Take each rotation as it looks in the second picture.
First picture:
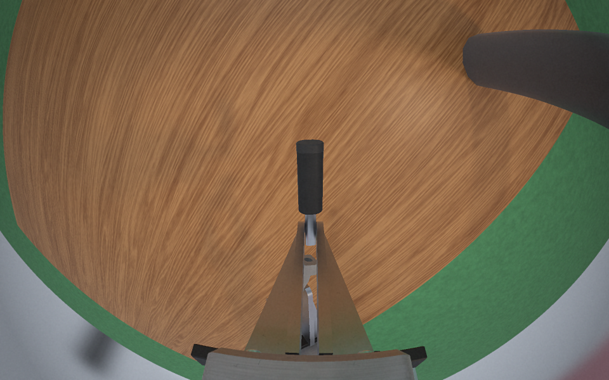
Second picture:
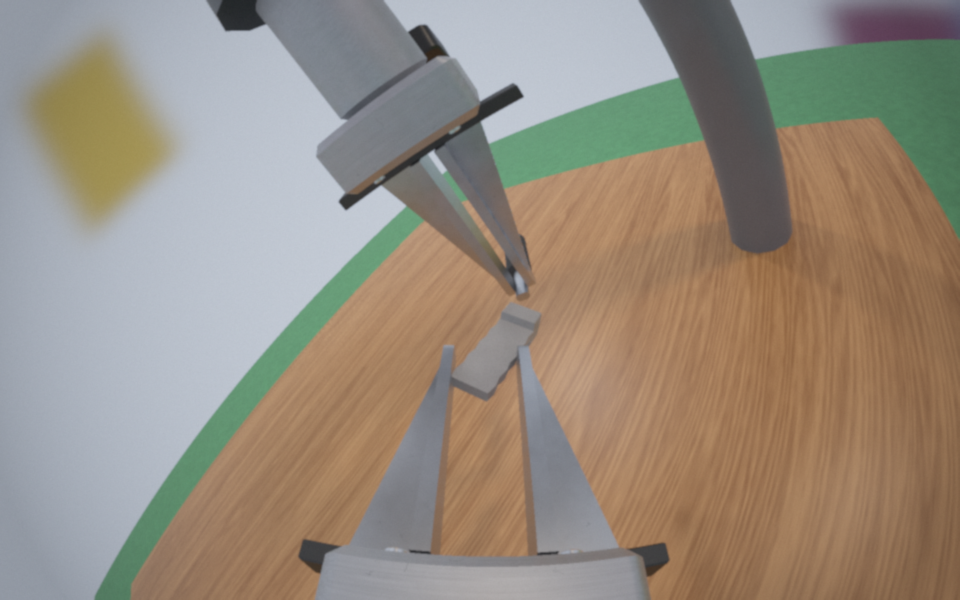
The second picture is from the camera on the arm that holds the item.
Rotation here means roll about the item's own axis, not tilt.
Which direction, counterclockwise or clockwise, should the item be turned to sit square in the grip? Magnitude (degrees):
Counterclockwise, 6 degrees
